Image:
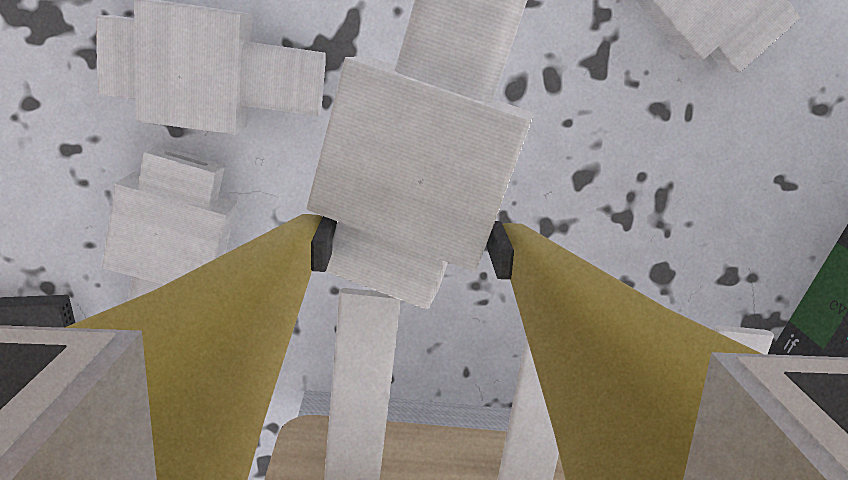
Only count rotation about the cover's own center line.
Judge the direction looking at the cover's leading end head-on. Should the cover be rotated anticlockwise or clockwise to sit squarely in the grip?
clockwise
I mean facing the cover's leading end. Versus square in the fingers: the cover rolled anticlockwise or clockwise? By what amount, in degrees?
anticlockwise, 13 degrees
